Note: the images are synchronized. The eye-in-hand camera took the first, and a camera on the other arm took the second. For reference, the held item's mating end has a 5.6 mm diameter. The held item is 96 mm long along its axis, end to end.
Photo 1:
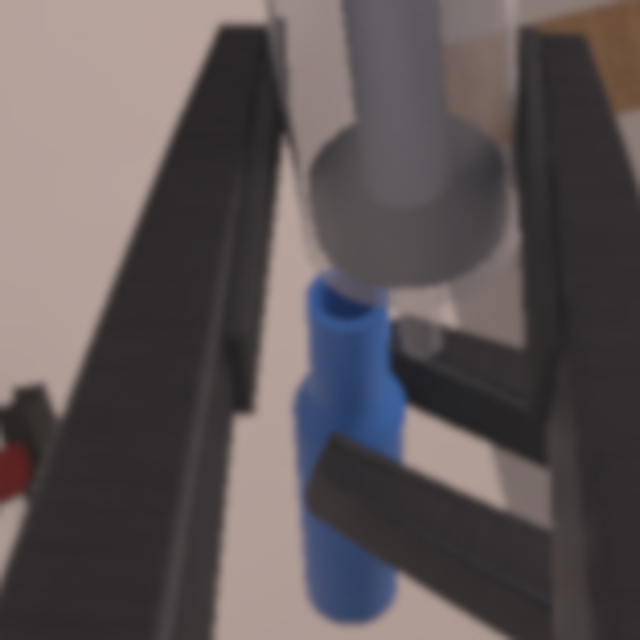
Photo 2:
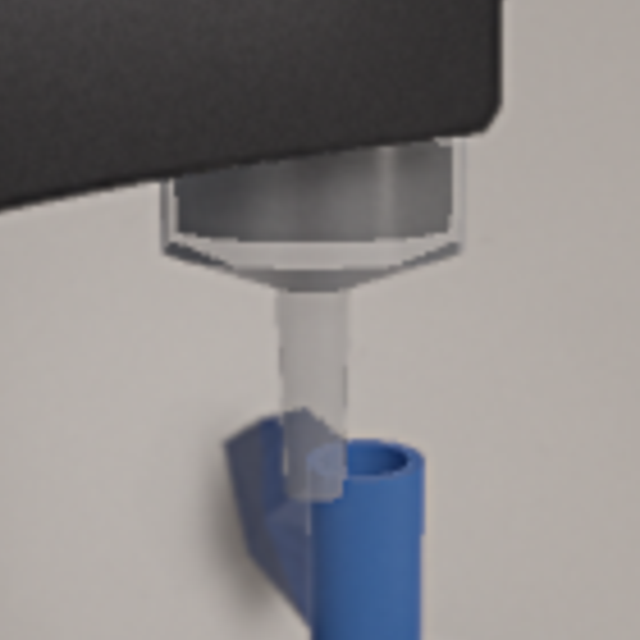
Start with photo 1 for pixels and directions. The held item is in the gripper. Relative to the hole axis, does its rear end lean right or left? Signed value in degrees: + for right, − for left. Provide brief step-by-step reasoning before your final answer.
Tip at (422, 343)
30 mm back along its center line: (404, 150)
If it were straight, that would be at (432, 158)
The difference has a component of 28.2 px left
At about 10.14 px/mm, that's 28.2 / 10.14 = 2.8 mm
Its rear end leans asin(2.8 / 30) = 5° that way, so its tip points right
So: -5
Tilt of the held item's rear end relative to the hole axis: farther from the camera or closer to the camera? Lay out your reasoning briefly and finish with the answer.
If it were straight, the held item would be seen about 37° from end-on
It's seen about 40° from end-on
Its rear end leans 40 - 37 = 3° farther from the camera, so its tip points closer to the camera
So: farther
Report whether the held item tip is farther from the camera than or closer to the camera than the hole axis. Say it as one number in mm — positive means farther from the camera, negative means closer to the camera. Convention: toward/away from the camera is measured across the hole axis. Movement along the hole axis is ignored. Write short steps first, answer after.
Photo 1: tip at (422, 343), hole at (347, 297)
Photo 2: tip at (314, 493), hole at (365, 459)
Let g be the gap along the axis, d the offset away from photo 1's camera, and s the offset to the right in photo 1
s ≈ 8.8 mm
In photo 1 it looks -5.3 mm out along the axis: 0.63 g + 0.78 d - 0.03 s = -5.3
In photo 2 it looks -2.6 mm out along the axis: 0.93 g + 0.13 d - 0.33 s = -2.6
Solving: g = 1.4 mm, d = -7.6 mm
So: -7.6
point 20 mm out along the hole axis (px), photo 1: (346, 180)
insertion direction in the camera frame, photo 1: [-0.03, 0.77, 0.64]
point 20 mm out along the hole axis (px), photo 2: (365, 225)
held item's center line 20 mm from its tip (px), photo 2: (313, 233)
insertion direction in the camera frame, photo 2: [0.00, 0.89, 0.46]
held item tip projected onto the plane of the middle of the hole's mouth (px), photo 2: (314, 510)
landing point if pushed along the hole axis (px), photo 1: (421, 350)
